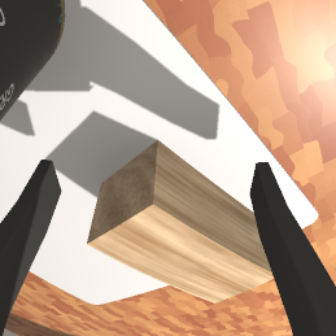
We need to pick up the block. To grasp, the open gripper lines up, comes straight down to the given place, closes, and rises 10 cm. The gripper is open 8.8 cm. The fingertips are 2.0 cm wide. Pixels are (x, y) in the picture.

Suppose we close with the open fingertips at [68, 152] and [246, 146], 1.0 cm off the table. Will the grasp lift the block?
No
